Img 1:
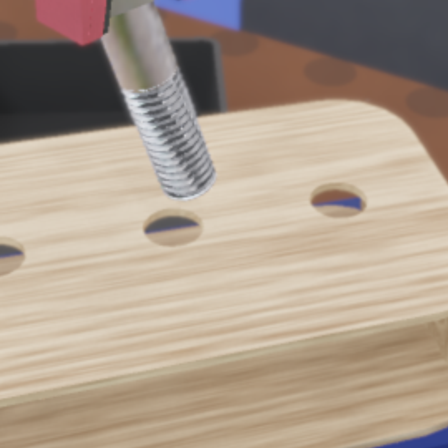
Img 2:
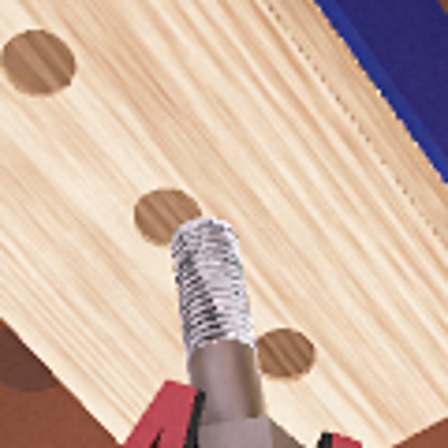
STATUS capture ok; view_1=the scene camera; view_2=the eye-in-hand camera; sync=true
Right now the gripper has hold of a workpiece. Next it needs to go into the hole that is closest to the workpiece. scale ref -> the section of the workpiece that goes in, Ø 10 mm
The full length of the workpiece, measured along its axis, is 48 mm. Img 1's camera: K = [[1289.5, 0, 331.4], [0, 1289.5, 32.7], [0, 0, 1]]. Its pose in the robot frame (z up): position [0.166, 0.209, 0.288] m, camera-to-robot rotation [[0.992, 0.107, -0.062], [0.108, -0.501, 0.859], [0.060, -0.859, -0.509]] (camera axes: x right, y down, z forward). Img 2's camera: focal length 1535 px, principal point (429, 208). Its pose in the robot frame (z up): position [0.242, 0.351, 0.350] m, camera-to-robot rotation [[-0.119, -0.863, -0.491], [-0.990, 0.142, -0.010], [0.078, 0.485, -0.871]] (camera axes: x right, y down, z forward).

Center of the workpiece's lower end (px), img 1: (190, 183)
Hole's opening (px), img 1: (173, 227)
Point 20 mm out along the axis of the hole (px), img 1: (173, 137)
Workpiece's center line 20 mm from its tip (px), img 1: (155, 92)
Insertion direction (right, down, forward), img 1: [-0.06, 0.86, 0.51]
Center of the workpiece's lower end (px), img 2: (203, 239)
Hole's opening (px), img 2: (167, 218)
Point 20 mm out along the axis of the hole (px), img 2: (158, 285)
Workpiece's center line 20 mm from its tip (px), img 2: (219, 340)
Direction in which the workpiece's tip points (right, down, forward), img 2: [-0.21, -0.68, 0.70]
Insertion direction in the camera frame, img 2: [-0.08, -0.49, 0.87]
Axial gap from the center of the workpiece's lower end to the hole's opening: 16.3 mm
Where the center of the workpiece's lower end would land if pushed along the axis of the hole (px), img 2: (209, 187)
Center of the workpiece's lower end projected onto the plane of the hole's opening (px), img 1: (189, 256)
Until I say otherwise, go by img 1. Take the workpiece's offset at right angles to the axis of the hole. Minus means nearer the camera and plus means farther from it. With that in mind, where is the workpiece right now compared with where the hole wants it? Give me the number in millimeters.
-8.2 mm
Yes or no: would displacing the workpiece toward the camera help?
No
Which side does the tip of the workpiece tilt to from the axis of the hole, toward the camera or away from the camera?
Away
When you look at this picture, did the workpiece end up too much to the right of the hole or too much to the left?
right
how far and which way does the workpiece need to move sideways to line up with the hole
2.9 mm left
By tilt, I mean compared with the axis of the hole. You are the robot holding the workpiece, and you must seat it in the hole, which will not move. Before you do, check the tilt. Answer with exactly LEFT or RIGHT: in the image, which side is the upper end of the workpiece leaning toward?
LEFT
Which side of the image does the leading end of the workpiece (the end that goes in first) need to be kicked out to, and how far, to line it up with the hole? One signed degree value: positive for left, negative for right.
16°
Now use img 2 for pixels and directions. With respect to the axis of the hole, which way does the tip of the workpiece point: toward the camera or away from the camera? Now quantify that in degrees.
13° toward
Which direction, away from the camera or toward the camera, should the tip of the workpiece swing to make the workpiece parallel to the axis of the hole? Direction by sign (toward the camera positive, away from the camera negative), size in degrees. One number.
-13
